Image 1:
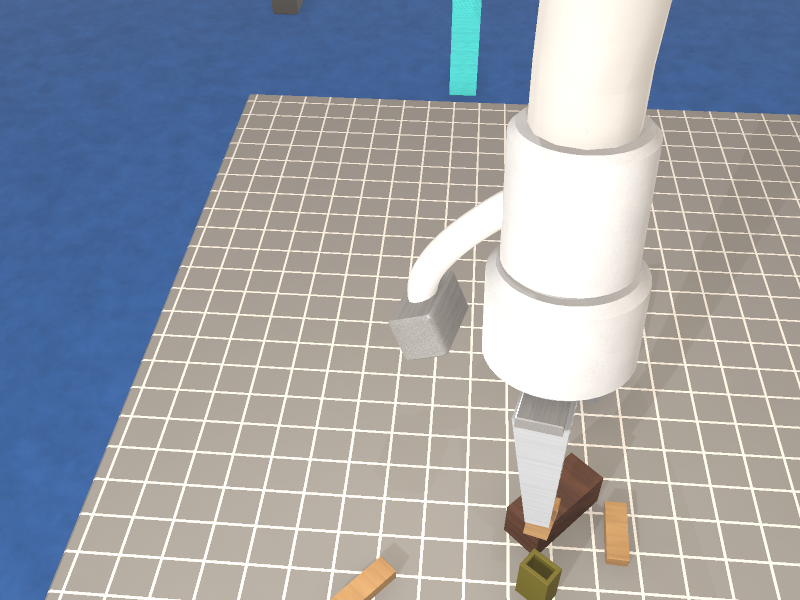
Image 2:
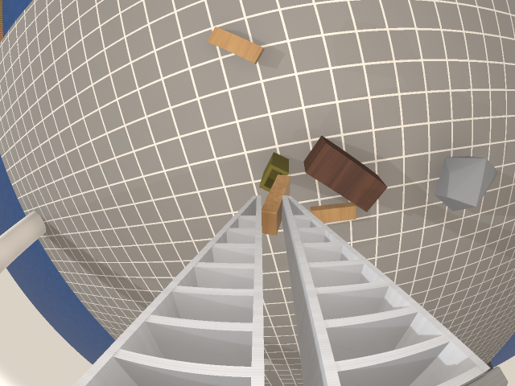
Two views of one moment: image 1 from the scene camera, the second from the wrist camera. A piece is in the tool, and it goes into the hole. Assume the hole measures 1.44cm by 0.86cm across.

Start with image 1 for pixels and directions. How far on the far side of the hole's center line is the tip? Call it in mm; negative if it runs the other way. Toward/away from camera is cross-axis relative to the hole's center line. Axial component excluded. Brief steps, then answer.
Image 1: tip at (536, 530), hole at (541, 566)
Image 2: tip at (284, 184), hole at (273, 180)
Let g be the gap along the axis, d the offset away from image 1's camera, and s the offset to the right in image 1
s ≈ -6.7 mm
In image 1 it looks 18.2 mm out along the axis: 0.49 g + 0.87 d + 0.01 s = 18.2
In image 2 it looks 6.9 mm across the axis (right is positive): 0.99 d + 0.17 s = 6.9
Solving: g = 22.9 mm, d = 8.1 mm
=> 8.1
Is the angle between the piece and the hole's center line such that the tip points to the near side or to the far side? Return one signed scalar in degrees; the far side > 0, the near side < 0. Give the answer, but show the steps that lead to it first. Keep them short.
If it were straight, the piece would be seen about 32° from end-on
It's seen about 23° from end-on
Its rear end leans 32 - 23 = 9° to the near side, so its tip points to the far side
=> 9
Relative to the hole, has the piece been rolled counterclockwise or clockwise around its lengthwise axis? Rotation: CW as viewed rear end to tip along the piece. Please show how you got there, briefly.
Across its tip, its midline runs from (525, 527) to (547, 534)
Matched to the hole, that would run from (527, 523) to (545, 538)
So it's rolled about 24° counterclockwise
=> counterclockwise
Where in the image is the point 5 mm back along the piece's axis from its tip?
(537, 527)
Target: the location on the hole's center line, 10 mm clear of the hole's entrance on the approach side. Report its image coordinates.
(542, 557)
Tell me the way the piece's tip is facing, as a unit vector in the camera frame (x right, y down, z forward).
[-0.01, 0.60, 0.80]
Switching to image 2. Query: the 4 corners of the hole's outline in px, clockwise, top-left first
(272, 169), (283, 174), (274, 190), (264, 186)
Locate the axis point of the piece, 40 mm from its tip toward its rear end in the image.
(269, 222)
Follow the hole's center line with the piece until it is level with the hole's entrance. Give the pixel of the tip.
(284, 171)
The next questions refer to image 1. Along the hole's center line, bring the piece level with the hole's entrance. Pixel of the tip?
(532, 551)
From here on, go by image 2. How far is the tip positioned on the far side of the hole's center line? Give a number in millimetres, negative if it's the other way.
-7.6
